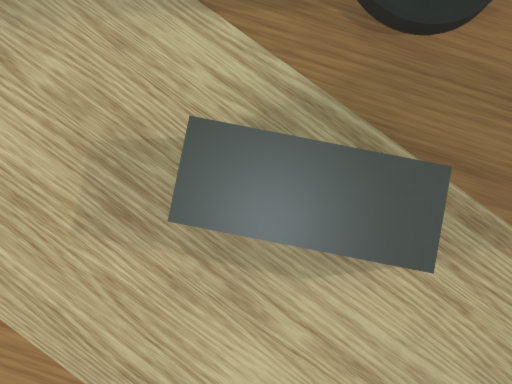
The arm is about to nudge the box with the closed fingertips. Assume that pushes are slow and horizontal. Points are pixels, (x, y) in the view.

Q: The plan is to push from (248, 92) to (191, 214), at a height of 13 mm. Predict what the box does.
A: It slides, and turns counterclockwise by about 40° (seen from above).
